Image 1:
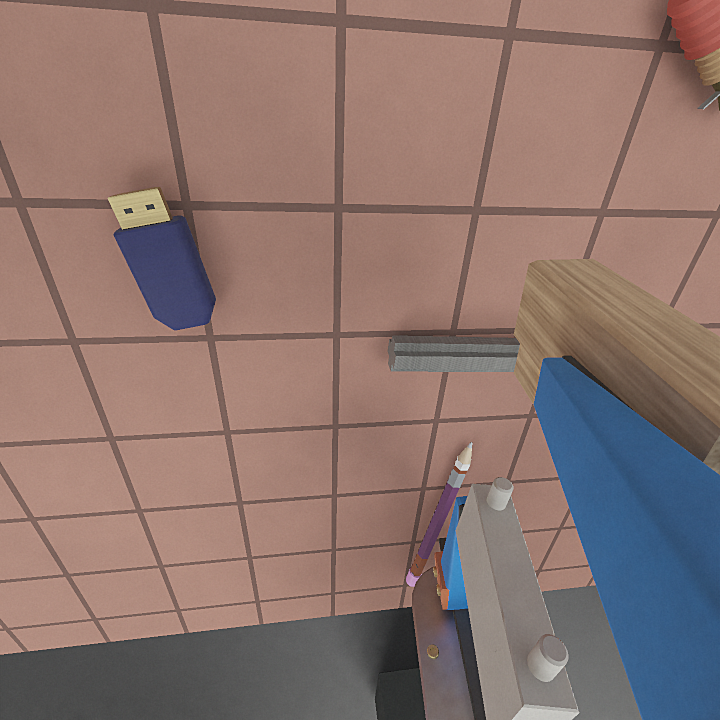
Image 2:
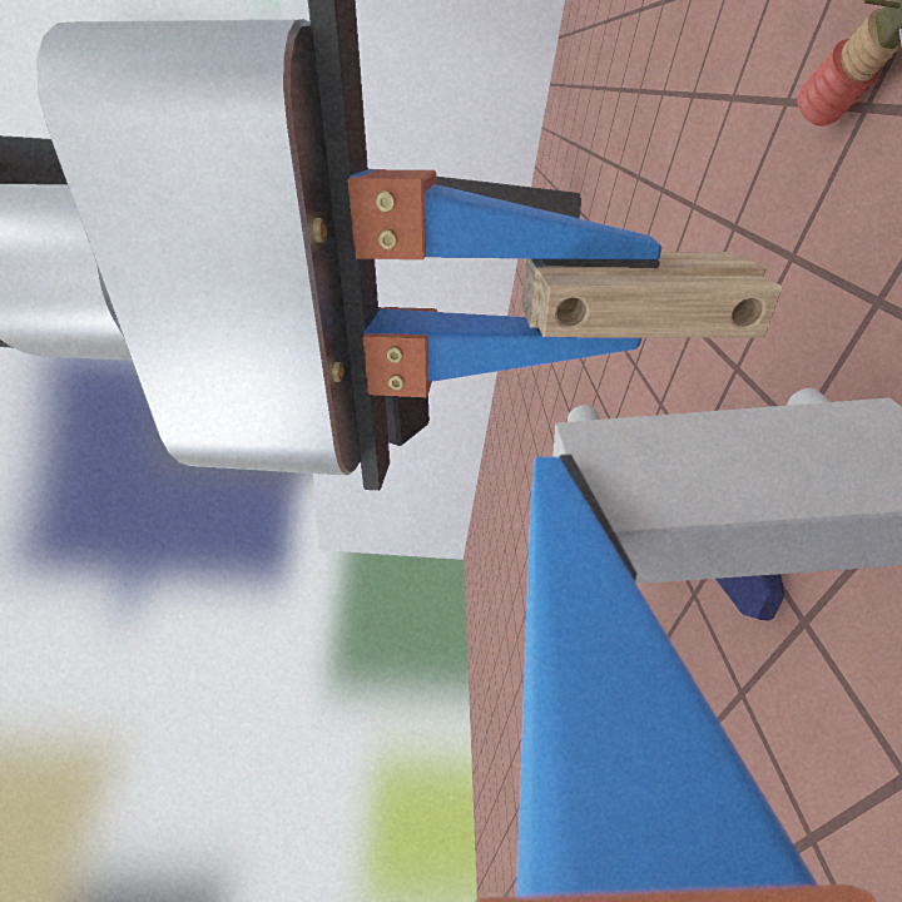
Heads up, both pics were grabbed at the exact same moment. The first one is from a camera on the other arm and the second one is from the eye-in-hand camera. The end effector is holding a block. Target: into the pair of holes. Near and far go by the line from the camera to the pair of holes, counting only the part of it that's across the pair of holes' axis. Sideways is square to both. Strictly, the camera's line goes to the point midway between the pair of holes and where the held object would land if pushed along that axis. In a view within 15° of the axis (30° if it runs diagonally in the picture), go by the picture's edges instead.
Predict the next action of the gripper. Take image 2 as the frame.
Swing the block's back end 5.4° up in the image, pivoting on its leading end. Twist it 4.4° clockwise, as seen from its back end. Shift the block 3.6 mm right and 7.9 mm up in the image. Then guide it straight in.
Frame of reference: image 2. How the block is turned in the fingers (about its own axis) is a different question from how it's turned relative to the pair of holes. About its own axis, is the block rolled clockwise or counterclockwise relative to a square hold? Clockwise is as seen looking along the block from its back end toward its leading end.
Counterclockwise
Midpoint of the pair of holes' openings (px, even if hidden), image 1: (586, 444)
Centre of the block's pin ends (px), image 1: (524, 551)
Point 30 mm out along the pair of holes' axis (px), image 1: (552, 532)
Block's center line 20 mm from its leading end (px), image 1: (502, 593)
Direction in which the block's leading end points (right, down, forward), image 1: [0.08, -0.83, -0.55]
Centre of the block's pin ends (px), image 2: (691, 407)
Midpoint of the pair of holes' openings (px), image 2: (660, 313)
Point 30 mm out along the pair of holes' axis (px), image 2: (717, 364)
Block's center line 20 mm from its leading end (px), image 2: (741, 477)
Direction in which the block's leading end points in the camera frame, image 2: [-0.03, -0.62, 0.78]
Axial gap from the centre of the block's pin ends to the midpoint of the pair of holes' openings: 31.8 mm
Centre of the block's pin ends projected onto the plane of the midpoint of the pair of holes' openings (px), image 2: (638, 345)
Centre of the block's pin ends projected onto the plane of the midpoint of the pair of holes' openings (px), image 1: (556, 458)
